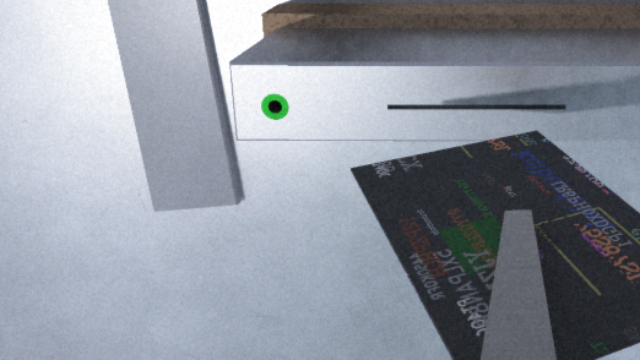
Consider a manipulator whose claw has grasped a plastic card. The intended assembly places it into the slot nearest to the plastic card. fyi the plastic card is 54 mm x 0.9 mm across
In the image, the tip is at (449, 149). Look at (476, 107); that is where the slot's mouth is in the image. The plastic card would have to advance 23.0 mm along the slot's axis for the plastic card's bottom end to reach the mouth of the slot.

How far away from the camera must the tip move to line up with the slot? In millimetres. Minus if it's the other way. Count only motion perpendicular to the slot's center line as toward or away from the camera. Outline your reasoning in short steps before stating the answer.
Tip at (449, 149), slot at (476, 107)
Gap along the axis ≈ 23.0 mm
Pushed straight in, it lands at (457, 118)
Its miss has a component of 15.5 px further from the camera
Scale that way ≈ 3.07 px/mm
Offset = 15.5 / 3.07 = 5.0 mm
Answer: -5.0
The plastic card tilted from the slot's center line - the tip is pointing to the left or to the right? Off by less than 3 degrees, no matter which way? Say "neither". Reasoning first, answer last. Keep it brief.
Tip at (449, 149)
50 mm back along its center line: (530, 240)
If it were straight, that would be at (422, 248)
The difference has a component of 104.1 px to the right
At about 4.76 px/mm, that's 104.1 / 4.76 = 21.9 mm
Its back end leans asin(21.9 / 50) = 26° that way, so its tip points to the left
Answer: Left
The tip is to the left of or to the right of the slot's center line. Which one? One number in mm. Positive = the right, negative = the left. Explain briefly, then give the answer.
Tip at (449, 149), slot at (476, 107)
Gap along the axis ≈ 23.0 mm
Pushed straight in, it lands at (457, 118)
Its miss has a component of 16.0 px to the left
Scale that way ≈ 3.26 px/mm
Offset = 16.0 / 3.26 = 4.9 mm
Answer: -4.9
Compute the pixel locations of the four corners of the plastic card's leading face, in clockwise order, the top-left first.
(355, 166), (532, 130), (532, 133), (356, 169)
